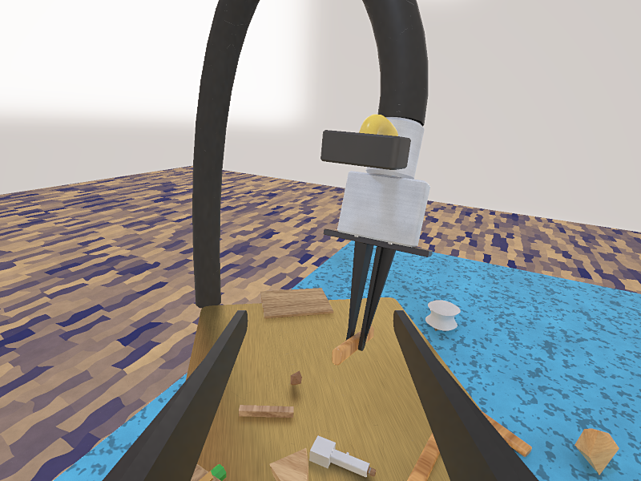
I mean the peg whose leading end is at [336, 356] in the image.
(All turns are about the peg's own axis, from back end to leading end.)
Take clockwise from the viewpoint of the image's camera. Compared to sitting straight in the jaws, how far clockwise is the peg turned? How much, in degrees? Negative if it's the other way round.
-8
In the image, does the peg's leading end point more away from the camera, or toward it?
Toward
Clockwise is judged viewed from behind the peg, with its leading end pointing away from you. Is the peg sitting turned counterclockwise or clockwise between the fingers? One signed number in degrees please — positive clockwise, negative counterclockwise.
8
